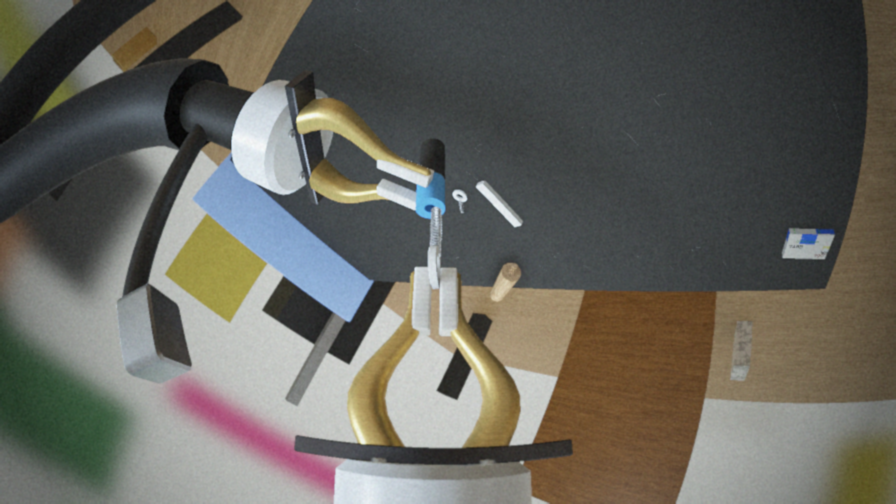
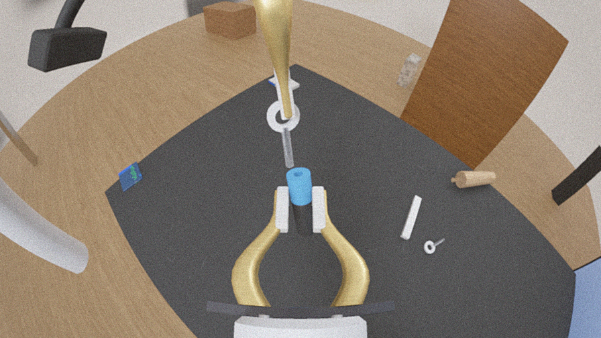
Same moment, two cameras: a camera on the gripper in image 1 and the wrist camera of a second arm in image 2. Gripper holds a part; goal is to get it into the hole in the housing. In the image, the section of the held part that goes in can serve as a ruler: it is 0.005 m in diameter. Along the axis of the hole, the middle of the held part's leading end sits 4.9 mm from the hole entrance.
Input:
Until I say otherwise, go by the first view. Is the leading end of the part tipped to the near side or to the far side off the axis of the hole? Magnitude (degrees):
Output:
Near side, 2°
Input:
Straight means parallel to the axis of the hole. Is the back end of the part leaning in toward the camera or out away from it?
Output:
away
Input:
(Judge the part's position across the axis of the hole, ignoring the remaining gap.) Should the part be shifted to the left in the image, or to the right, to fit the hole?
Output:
It should be shifted to the left.
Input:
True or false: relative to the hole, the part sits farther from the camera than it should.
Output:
False
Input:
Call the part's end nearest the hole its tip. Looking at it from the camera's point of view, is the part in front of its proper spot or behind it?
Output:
front
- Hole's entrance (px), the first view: [430, 208]
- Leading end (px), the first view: [436, 210]
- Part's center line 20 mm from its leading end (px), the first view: [435, 244]
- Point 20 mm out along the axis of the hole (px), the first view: [428, 240]
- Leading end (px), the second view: [289, 165]
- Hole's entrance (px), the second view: [298, 173]
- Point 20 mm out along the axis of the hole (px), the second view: [293, 144]
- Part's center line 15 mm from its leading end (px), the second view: [287, 143]
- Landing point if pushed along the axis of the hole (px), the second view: [291, 172]
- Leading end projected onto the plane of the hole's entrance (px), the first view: [436, 202]
